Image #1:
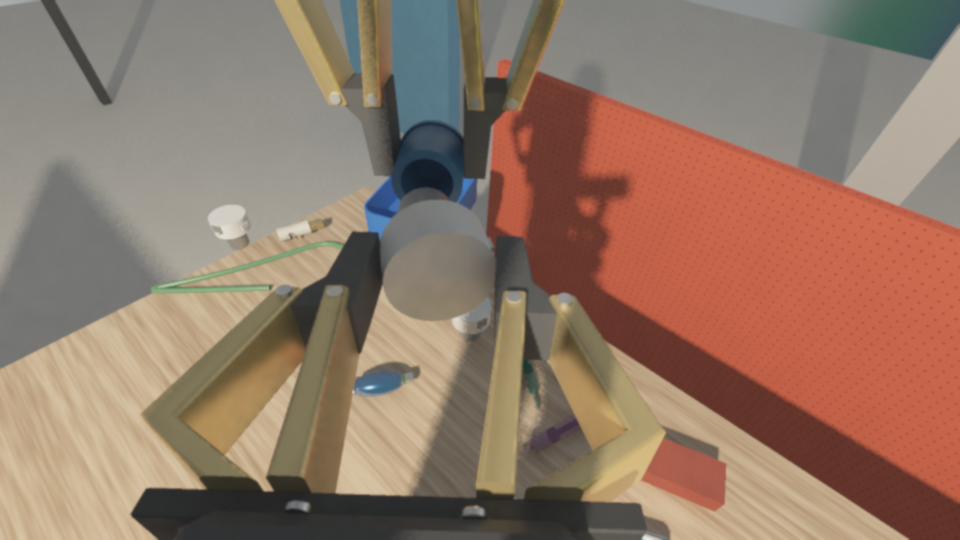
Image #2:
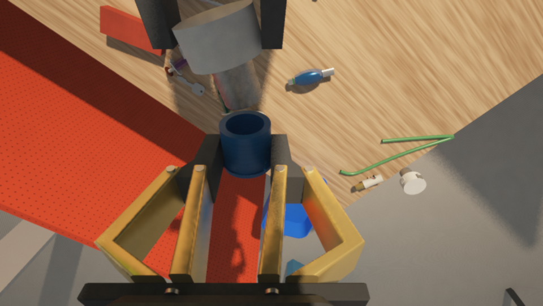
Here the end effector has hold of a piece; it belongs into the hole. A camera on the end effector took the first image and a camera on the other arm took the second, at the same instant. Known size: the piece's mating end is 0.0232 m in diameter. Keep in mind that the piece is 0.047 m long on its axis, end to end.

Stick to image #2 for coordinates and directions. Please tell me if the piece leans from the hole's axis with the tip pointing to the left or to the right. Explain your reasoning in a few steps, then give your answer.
Tip at (244, 99)
30 mm back along its center line: (225, 49)
If it were straight, that would be at (239, 47)
The difference has a component of 14.8 px to the left
At about 1.95 px/mm, that's 14.8 / 1.95 = 7.6 mm
Its tail end leans asin(7.6 / 30) = 15° that way, so its tip points to the right
=> right
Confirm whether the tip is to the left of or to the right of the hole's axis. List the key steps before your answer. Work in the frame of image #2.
Tip at (244, 99), hole at (244, 123)
Gap along the axis ≈ 12.6 mm
Pushed straight in, it lands at (245, 118)
Its miss has a component of 1.4 px to the right
Scale that way ≈ 1.63 px/mm
Offset = 1.4 / 1.63 = 0.9 mm
=> right
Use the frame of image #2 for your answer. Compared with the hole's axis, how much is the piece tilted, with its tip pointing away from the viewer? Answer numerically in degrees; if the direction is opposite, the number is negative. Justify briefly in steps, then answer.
Tip at (244, 99)
30 mm back along its center line: (225, 49)
If it were straight, that would be at (239, 47)
The difference has a component of 0.7 px away from the viewer
At about 0.61 px/mm, that's 0.7 / 0.61 = 1.1 mm
Its tail end leans asin(1.1 / 30) = 2° that way, so its tip points toward the viewer
=> -2
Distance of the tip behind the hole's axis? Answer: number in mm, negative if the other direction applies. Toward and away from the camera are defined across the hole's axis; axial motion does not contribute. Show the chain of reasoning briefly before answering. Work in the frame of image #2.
Image #2: tip at (244, 99), hole at (244, 123)
Image #1: tip at (424, 210), hole at (427, 183)
Let g be the gap along the axis, d the offset away from image #2's camera, and s the offset to the right in image #2
s ≈ 0.8 mm
In image #2 it looks 13.9 mm out along the axis: 0.84 g + 0.54 d = 13.9
In image #1 it looks 11.4 mm out along the axis: 0.49 g + 0.8 d + 0.35 s = 11.4
Solving: g = 12.6 mm, d = 6.2 mm
=> +6.2
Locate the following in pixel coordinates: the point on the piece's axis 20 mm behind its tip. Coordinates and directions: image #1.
(431, 237)
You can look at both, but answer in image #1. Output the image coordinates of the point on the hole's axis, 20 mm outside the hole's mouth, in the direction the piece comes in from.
(421, 207)
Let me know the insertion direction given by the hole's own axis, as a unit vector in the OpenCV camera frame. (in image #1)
[0.02, -0.64, 0.77]
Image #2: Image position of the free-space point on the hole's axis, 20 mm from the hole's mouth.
(242, 93)
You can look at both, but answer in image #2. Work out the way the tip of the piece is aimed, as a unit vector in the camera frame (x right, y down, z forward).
[0.26, 0.74, 0.62]
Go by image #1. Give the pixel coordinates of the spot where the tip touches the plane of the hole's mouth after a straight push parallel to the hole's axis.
(427, 195)
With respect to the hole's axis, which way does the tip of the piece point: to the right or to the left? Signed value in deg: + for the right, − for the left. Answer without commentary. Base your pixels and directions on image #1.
-14
